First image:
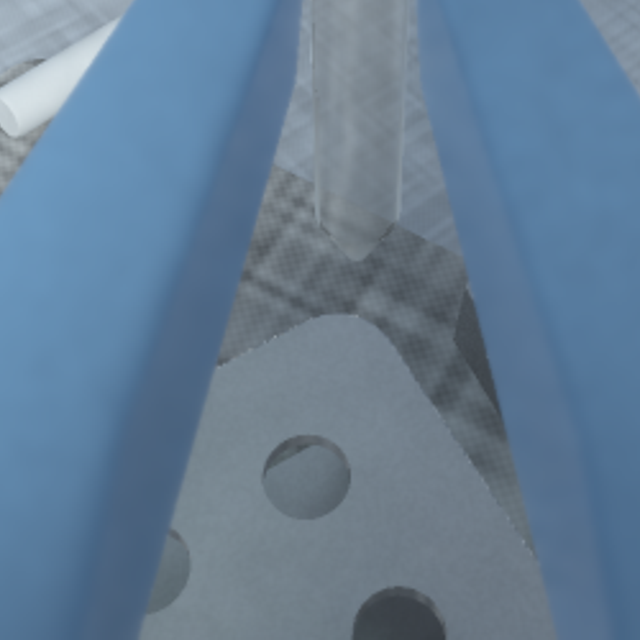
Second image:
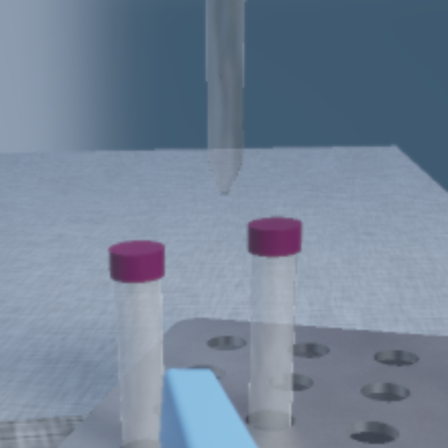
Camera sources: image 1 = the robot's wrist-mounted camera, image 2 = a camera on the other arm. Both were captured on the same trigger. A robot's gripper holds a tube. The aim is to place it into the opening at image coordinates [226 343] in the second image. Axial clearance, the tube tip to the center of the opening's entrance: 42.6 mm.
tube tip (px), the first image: (357, 251)
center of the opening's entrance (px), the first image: (306, 476)
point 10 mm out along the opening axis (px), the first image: (305, 440)
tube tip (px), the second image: (225, 193)
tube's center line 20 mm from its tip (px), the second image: (225, 121)
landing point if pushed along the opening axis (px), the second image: (224, 331)
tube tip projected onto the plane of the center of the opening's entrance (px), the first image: (354, 425)

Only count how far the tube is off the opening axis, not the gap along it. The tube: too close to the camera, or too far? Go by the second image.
Too far

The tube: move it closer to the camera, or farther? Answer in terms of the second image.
Closer

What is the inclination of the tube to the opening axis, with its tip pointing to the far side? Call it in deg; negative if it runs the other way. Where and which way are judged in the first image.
0

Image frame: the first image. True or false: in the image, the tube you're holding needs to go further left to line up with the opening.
True
